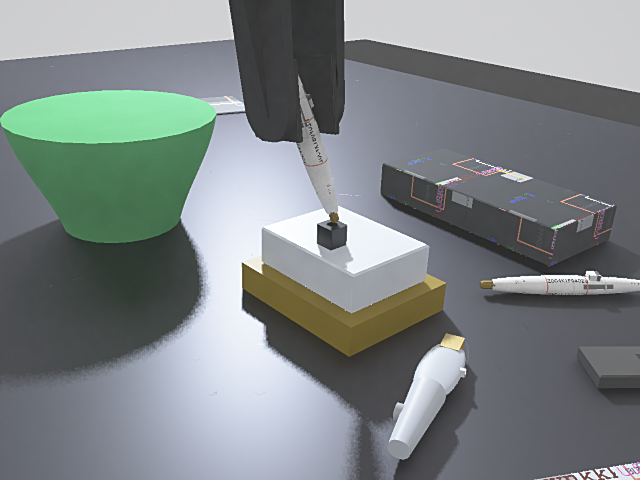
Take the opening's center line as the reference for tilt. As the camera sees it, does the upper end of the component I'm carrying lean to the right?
No
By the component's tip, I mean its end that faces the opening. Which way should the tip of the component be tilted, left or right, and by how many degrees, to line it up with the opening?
Left, 18 degrees
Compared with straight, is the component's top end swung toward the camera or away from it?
The top end is swung toward the camera.
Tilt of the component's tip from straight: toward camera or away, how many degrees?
Away, 11°
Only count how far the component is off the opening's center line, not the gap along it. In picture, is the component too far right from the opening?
Yes
